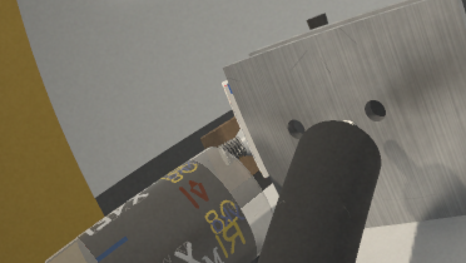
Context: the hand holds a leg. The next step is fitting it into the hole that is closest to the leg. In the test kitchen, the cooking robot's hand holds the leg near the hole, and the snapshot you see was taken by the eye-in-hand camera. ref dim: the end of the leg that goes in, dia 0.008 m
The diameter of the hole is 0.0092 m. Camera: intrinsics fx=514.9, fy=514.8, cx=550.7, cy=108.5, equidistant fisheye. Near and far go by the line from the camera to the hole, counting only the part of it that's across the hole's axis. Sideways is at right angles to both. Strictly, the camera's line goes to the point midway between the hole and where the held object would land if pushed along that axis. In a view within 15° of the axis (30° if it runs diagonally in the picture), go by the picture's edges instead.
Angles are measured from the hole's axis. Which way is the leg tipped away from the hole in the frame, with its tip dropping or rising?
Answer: rising

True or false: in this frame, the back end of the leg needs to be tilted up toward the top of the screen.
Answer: True

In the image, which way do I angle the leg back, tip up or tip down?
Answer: Tip down

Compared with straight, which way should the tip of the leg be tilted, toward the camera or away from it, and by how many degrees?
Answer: Toward the camera, 8.1°

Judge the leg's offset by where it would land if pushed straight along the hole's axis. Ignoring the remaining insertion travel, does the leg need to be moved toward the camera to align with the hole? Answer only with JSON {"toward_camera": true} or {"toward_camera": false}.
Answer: {"toward_camera": true}

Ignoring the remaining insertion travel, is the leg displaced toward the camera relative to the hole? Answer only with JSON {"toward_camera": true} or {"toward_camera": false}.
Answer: {"toward_camera": false}
